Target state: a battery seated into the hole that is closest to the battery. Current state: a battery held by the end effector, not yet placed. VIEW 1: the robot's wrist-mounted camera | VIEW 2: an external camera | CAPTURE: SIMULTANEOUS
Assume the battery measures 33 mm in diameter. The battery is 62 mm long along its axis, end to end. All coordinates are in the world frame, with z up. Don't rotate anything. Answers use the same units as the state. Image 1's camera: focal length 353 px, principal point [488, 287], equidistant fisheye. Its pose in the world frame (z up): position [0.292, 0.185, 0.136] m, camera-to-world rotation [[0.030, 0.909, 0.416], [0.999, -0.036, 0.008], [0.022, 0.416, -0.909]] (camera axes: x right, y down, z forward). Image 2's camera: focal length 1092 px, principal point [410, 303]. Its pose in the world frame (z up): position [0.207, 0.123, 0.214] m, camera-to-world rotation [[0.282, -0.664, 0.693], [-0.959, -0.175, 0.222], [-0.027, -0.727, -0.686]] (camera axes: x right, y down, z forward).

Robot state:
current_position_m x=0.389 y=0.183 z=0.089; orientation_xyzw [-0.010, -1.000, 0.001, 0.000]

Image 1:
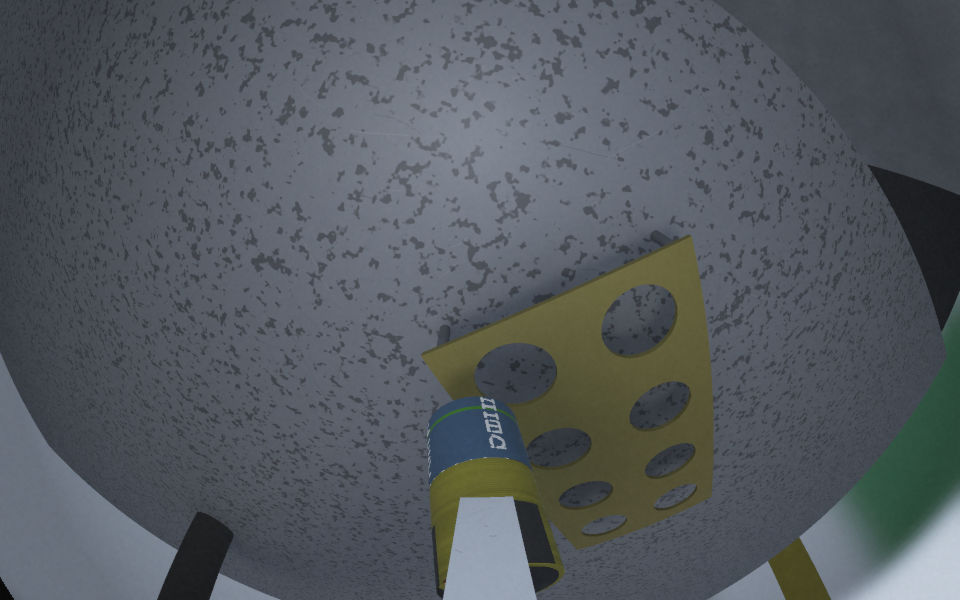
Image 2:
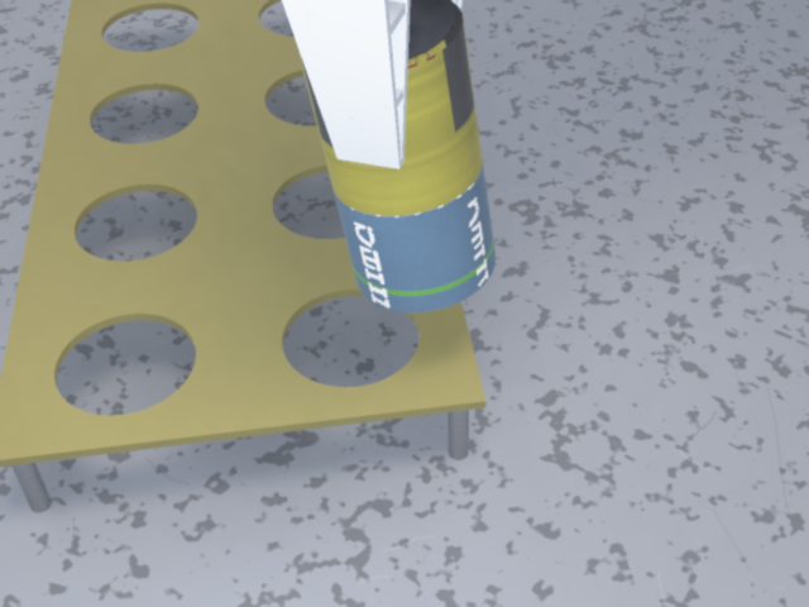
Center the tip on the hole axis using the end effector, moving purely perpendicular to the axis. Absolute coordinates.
x=0.383 y=0.201 z=0.089
